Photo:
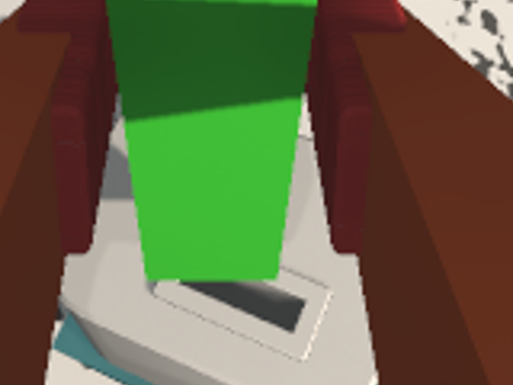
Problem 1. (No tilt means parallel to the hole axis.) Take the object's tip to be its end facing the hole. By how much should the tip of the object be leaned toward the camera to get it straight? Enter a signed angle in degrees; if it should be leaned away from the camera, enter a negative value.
-5°
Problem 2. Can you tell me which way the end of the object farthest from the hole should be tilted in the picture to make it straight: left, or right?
Left
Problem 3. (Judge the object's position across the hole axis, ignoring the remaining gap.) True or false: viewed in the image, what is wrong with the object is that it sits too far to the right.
False
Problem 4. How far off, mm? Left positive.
4.1 mm
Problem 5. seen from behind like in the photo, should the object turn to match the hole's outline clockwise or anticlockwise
clockwise
